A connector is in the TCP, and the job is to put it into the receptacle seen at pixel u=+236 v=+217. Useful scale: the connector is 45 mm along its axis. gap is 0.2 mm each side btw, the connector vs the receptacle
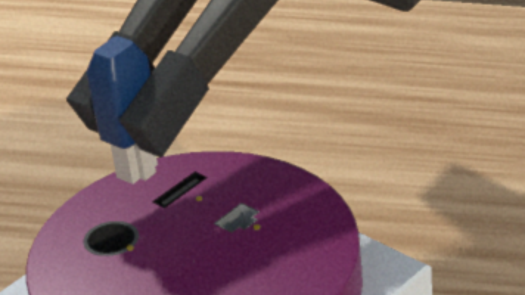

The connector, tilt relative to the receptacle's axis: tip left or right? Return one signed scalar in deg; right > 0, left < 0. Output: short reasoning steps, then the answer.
Tip at x=137, y=171
30 mm back along its center line: x=121, y=90
If it were straight, that would be at x=121, y=90
The difference has a component of 0.0 px left
At about 3.39 px/mm, that's 0.0 / 3.39 = 0.0 mm
Its tail end leans asin(0.0 / 30) = 0° that way
Answer: 0
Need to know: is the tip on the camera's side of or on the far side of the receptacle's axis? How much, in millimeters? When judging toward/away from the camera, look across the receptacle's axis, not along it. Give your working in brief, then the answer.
Tip at x=137, y=171, receptacle at x=236, y=217
Gap along the axis ≈ 12.6 mm
Pushed straight in, it lands at x=143, y=203
Its miss has a component of 28.7 px away from the camera
Scale that way ≈ 1.94 px/mm
Offset = 28.7 / 1.94 = 14.8 mm
Answer: far side, 14.8 mm
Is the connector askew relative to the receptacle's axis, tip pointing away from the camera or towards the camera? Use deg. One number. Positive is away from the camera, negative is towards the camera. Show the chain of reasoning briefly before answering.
Tip at x=137, y=171
30 mm back along its center line: x=121, y=90
If it were straight, that would be at x=121, y=90
The difference has a component of 0.0 px away from the camera
At about 1.84 px/mm, that's 0.0 / 1.84 = 0.0 mm
Its tail end leans asin(0.0 / 30) = 0° that way
Answer: 0
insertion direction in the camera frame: [0.04, 0.75, 0.66]
